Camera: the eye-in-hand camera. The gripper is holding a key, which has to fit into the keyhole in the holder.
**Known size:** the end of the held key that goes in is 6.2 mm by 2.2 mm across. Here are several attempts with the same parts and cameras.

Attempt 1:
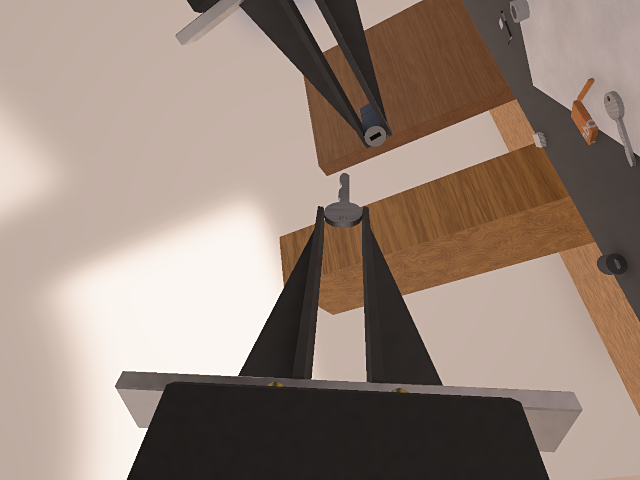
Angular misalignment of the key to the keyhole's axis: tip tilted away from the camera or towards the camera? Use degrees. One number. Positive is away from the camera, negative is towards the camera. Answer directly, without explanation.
-1.9
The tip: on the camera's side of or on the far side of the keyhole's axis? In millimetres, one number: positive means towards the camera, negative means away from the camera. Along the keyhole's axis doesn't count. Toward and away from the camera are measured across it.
-21
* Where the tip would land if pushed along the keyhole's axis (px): (344, 173)

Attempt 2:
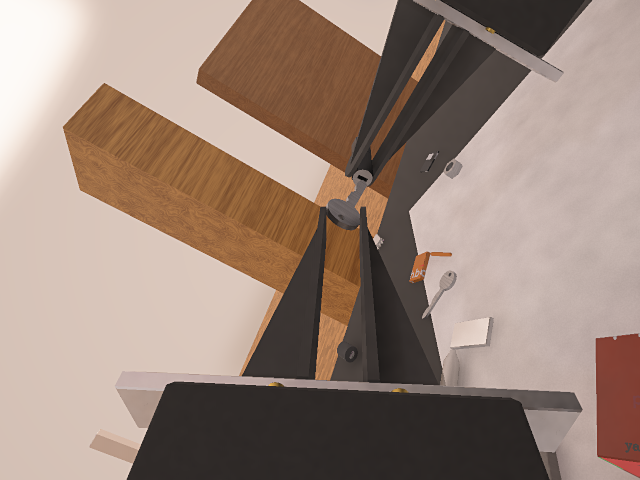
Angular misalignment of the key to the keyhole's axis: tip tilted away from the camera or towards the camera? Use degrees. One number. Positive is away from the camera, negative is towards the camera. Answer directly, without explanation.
7.2
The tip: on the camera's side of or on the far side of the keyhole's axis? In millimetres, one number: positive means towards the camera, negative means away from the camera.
2
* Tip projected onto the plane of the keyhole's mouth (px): (362, 175)

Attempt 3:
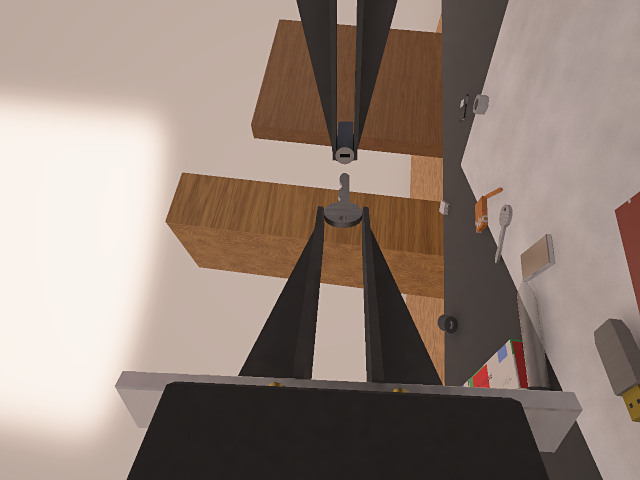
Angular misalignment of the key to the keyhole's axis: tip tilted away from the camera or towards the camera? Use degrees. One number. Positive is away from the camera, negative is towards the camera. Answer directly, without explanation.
0.0
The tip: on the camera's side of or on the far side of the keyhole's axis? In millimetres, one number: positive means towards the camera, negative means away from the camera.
0
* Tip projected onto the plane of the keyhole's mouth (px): (344, 155)

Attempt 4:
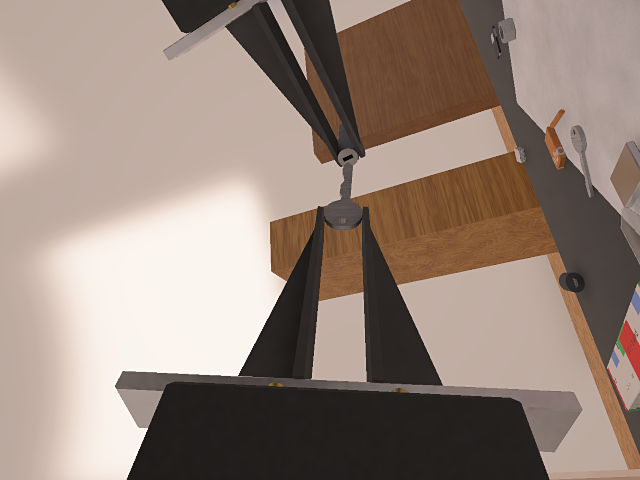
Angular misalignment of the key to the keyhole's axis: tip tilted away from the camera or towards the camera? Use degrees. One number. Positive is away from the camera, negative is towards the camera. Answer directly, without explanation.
-9.7
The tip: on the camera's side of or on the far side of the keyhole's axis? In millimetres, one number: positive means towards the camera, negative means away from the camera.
0
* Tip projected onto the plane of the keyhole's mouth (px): (348, 157)

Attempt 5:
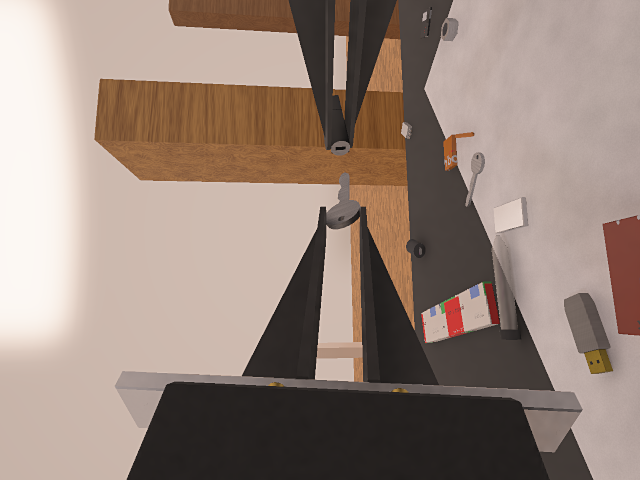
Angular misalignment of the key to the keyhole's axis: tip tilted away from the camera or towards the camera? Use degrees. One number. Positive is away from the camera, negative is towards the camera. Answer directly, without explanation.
19.0
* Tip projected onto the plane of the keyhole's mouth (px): (338, 148)

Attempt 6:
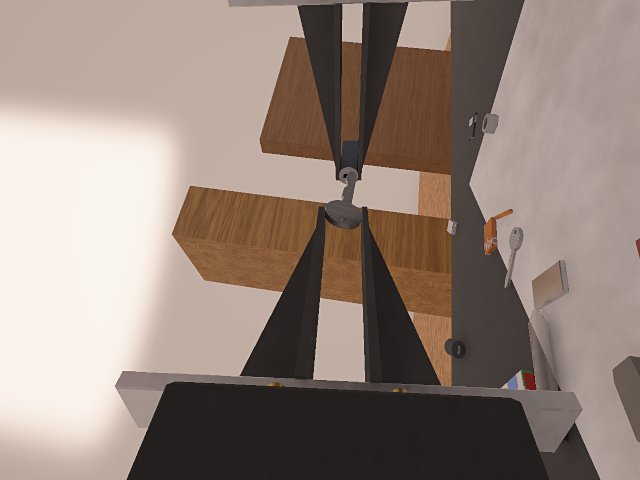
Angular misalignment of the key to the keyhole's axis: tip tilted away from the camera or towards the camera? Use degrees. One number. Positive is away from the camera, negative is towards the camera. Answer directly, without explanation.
-3.7
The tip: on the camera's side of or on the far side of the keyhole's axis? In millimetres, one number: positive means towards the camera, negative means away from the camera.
7
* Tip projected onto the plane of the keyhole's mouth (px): (352, 165)

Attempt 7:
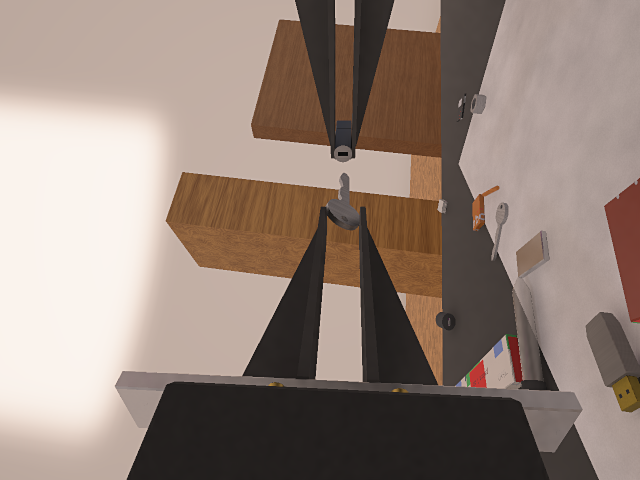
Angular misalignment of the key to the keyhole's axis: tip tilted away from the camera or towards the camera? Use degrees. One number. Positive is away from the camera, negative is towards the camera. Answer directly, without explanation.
0.0
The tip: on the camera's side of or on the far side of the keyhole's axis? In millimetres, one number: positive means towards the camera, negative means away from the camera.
1
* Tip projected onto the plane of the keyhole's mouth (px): (344, 152)

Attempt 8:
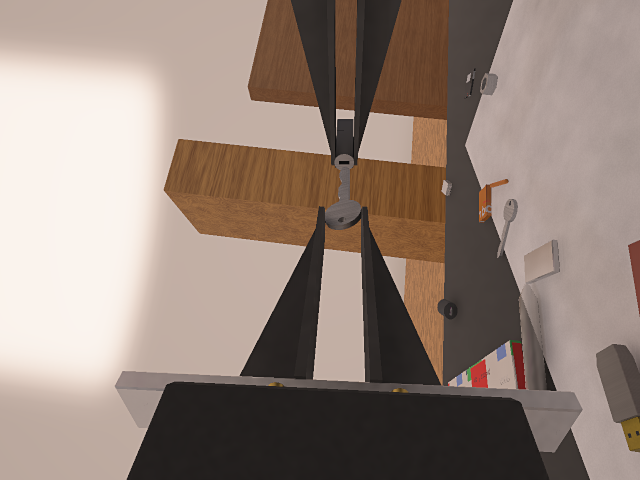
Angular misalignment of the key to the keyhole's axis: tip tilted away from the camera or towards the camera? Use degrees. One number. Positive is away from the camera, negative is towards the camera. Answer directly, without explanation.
0.3
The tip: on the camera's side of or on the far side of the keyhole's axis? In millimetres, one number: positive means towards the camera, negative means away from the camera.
3
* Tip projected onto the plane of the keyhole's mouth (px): (344, 158)
